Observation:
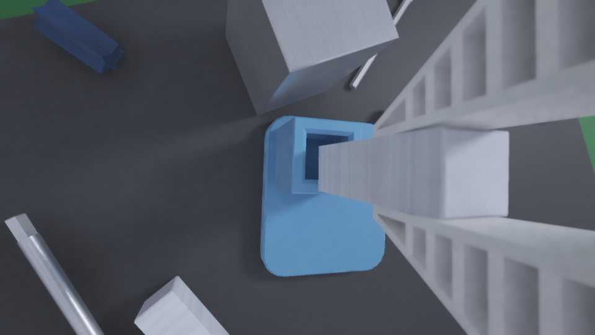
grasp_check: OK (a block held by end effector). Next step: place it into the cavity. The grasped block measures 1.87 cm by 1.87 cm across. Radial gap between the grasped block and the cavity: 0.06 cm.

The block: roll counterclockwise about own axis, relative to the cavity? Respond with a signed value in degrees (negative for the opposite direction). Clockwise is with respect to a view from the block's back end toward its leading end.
2

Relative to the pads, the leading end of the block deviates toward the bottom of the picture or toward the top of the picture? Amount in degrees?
Up, 1 deg

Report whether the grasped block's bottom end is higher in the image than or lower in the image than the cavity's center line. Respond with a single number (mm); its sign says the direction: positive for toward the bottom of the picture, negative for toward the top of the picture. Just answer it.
5

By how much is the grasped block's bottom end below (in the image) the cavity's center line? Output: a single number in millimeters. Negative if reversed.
5

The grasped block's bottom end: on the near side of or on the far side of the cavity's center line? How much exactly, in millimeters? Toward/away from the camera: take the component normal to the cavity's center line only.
Far side, 4 mm

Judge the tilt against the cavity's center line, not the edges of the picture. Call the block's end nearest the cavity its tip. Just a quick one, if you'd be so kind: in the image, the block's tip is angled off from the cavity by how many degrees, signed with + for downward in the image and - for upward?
-2°

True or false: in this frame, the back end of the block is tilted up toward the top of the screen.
False

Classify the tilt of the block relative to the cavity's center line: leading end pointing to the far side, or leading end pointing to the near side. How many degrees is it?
Near side, 1 deg

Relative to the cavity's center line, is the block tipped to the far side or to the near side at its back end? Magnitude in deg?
Far side, 1 deg
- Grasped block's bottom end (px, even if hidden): [338, 168]
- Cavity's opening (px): [328, 157]
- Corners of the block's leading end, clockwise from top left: [319, 147], [356, 149], [355, 188], [319, 189]
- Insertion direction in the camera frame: [-0.29, 0.02, 0.96]
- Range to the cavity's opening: 11.9 cm
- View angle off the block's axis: 26 deg
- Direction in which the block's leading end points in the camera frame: [-0.31, 0.00, 0.95]
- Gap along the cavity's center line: 1 mm
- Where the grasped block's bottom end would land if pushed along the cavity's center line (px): [337, 168]
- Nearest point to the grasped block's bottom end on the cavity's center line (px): [329, 157]
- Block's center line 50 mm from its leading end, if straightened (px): [421, 166]
